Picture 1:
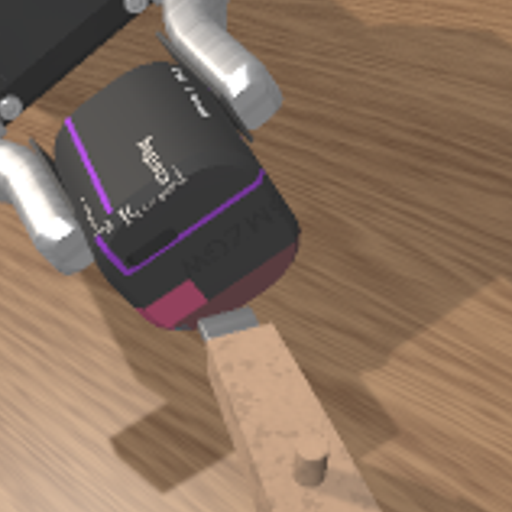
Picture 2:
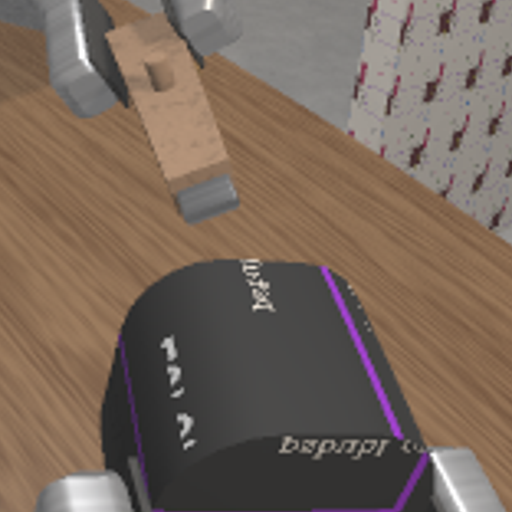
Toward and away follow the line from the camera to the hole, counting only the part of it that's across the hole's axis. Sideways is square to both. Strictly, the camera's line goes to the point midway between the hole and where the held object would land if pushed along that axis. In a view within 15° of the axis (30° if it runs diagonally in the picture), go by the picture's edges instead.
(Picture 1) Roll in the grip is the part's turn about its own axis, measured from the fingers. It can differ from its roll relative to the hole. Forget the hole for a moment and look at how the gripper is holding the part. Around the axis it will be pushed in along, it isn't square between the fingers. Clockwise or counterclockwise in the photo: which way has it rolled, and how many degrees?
counterclockwise, 12 degrees

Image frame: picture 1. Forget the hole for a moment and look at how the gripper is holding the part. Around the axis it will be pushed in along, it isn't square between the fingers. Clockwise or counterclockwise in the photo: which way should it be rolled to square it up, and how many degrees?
clockwise, 12 degrees

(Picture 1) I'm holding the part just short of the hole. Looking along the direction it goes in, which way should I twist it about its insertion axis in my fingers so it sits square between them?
Clockwise

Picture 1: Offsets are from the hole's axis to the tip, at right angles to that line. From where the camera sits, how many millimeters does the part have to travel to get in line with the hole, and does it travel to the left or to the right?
4.0 mm, to the left

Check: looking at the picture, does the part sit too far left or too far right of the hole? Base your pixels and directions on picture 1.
Too far right

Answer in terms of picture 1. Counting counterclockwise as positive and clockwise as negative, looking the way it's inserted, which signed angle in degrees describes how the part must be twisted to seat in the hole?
27°

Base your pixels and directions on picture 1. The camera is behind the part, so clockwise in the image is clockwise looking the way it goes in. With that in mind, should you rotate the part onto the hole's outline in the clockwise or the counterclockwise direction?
Rotate it in the counterclockwise direction.

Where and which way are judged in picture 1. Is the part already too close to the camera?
Yes

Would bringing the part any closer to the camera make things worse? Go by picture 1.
Yes
